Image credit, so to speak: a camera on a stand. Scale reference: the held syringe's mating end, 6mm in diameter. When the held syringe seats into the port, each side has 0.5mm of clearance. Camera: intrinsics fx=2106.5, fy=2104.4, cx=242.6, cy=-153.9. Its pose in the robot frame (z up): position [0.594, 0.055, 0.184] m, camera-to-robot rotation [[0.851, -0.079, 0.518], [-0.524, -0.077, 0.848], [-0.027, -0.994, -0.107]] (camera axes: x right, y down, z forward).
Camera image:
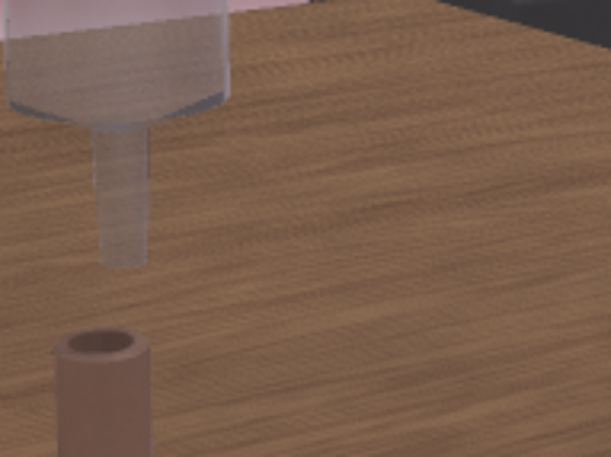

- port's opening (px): [101, 341]
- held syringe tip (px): [124, 261]
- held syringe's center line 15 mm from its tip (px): [119, 119]
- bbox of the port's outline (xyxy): [67, 330, 134, 353]
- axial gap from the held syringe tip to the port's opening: 7.3 mm
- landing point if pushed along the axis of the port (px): [126, 330]
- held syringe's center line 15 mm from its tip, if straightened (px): [119, 119]
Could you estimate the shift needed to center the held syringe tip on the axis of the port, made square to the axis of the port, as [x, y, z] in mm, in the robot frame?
[-3.8, -1.6, 0.0]
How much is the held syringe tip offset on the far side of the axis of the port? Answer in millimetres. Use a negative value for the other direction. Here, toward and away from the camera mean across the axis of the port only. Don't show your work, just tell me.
3.2
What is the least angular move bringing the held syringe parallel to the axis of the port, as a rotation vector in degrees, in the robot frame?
[0, 0, 0]
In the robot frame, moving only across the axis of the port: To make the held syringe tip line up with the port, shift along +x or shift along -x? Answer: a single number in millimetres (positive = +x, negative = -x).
-3.8
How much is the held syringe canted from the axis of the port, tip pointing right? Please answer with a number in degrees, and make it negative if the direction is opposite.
0.0
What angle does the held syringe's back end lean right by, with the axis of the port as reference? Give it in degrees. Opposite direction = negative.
0.0
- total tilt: 0.1°
